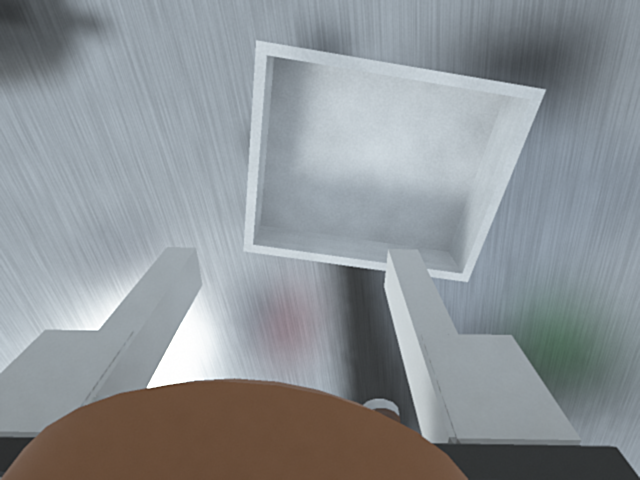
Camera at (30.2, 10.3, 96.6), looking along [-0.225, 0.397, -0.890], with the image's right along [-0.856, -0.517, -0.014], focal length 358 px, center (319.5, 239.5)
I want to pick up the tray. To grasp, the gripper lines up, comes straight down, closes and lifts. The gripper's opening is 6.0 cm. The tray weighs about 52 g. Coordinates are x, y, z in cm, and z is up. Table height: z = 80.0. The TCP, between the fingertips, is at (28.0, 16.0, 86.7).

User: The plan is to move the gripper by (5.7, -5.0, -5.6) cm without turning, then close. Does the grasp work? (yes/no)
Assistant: no
